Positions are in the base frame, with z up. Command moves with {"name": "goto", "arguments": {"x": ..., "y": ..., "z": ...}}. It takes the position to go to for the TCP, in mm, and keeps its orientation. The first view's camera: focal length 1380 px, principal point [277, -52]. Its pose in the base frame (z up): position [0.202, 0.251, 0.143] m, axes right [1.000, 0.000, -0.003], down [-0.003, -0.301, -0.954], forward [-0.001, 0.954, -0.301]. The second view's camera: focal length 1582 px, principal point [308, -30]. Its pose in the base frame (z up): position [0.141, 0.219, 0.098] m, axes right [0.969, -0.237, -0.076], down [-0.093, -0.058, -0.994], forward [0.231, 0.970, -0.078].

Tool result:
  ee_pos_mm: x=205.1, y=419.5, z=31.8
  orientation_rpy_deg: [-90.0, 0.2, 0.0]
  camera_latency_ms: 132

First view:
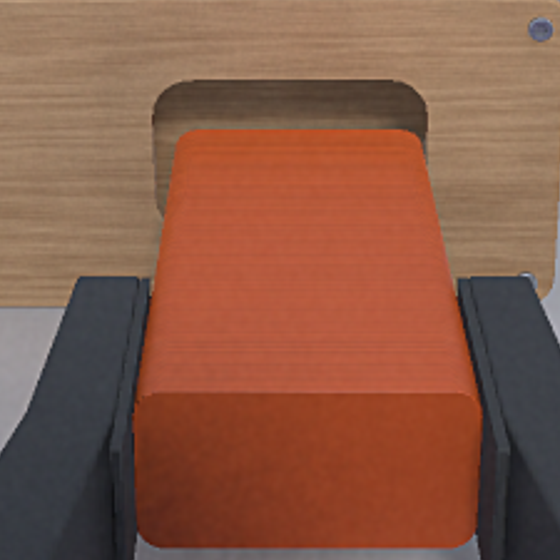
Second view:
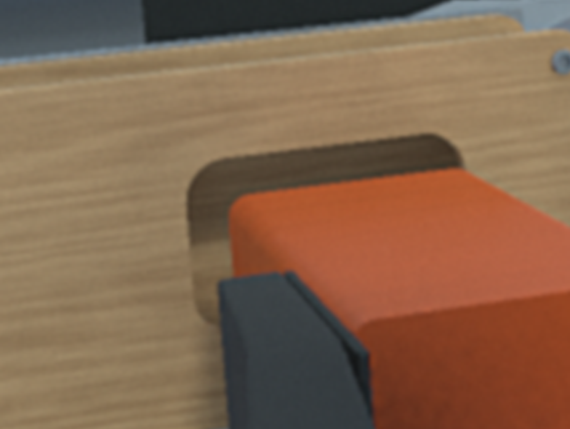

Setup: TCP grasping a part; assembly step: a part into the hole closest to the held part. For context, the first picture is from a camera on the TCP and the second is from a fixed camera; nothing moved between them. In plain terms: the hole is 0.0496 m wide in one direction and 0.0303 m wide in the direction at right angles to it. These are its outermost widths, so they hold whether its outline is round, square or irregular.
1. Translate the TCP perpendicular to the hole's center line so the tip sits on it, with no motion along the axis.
{"name": "goto", "arguments": {"x": 203.8, "y": 419.5, "z": 32.4}}

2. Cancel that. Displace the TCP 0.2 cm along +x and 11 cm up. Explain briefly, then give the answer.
Now at x=205.1, y=419.5, z=31.8
Move by x=2.0, y=0.0, z=110.0
x: 205.1 + 2.0 = 207.1
y: 419.5 + 0.0 = 419.5
z: 31.8 + 110.0 = 141.8
=> {"name": "goto", "arguments": {"x": 207.1, "y": 419.5, "z": 141.8}}

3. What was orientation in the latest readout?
[-90.0, 0.2, 0.0]
